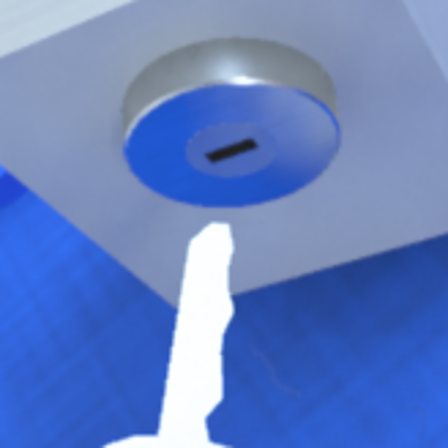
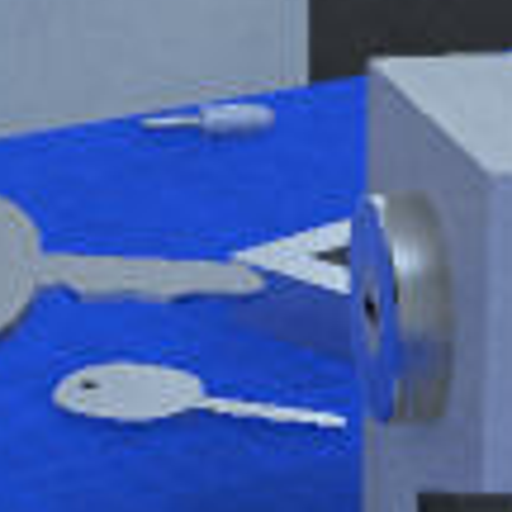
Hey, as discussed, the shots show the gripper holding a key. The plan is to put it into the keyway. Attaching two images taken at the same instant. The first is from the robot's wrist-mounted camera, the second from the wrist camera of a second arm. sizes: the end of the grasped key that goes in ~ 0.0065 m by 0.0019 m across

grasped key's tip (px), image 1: [219, 228]
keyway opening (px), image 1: [231, 150]
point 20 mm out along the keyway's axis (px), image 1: [240, 279]
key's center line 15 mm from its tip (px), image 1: [203, 335]
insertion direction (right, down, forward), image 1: [-0.03, -0.88, 0.48]
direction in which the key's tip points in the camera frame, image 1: [0.15, -0.90, 0.41]
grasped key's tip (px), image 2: [263, 288]
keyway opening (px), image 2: [370, 308]
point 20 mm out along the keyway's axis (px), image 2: [214, 314]
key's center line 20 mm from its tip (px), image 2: [107, 280]
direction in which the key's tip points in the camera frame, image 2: [0.99, 0.04, -0.15]
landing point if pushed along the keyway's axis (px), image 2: [368, 284]
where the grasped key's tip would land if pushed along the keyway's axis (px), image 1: [214, 142]
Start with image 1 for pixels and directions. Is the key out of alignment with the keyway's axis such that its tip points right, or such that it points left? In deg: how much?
11 degrees right
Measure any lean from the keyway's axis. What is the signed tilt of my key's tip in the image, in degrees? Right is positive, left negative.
11°
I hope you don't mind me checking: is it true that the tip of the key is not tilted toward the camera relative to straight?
No
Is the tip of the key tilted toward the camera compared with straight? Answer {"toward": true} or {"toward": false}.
{"toward": true}
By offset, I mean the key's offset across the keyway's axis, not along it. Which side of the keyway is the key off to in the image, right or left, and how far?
Left, 2.2 mm
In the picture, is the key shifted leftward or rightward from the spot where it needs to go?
It's shifted leftward.
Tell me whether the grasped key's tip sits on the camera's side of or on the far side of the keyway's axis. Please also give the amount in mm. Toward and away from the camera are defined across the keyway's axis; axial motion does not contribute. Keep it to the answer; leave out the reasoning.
2.2 mm to the camera's side
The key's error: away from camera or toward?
Toward the camera.
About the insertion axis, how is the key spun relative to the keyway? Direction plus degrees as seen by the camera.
CW 30°
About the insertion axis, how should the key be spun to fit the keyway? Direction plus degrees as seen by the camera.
CCW 30°
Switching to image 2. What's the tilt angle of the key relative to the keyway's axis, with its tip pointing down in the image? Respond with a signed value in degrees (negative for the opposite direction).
5
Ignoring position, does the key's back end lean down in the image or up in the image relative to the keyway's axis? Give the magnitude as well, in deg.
5 degrees up
